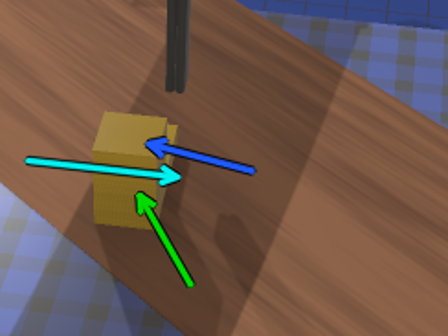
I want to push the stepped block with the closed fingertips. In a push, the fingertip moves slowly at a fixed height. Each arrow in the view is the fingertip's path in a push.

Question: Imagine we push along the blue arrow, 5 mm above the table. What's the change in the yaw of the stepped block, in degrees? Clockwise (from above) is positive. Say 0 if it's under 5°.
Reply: -24

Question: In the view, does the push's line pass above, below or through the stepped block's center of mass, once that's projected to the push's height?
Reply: Above it

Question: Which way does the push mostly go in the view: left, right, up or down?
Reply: left
